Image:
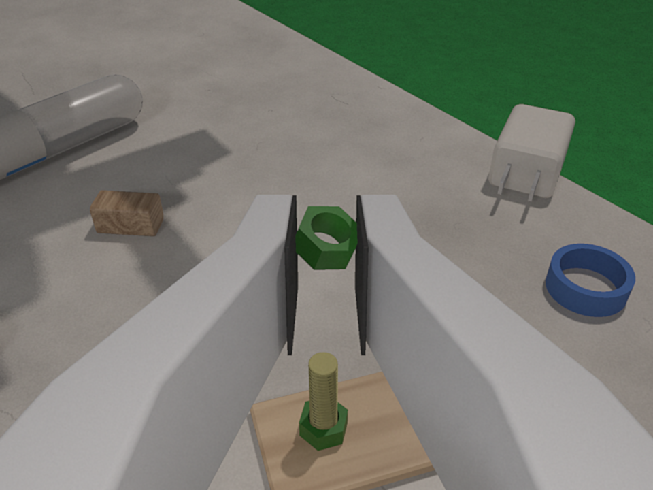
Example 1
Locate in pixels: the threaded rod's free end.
[323, 362]
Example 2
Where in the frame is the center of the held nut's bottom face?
[322, 247]
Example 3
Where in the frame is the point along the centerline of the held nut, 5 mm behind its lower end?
[328, 233]
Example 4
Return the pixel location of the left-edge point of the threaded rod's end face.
[308, 362]
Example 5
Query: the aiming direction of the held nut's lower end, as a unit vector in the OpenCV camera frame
[-0.28, 0.64, 0.71]
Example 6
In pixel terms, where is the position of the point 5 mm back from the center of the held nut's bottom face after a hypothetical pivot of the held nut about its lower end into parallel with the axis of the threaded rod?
[322, 230]
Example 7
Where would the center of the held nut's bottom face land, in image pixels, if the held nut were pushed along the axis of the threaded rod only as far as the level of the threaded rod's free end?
[323, 362]
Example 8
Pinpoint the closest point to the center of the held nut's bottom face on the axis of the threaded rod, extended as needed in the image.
[322, 247]
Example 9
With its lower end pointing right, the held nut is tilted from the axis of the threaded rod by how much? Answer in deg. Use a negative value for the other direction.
-16
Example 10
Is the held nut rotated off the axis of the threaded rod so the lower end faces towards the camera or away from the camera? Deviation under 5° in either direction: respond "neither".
Away
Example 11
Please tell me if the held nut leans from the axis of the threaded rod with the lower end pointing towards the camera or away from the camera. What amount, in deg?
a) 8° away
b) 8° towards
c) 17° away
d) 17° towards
a
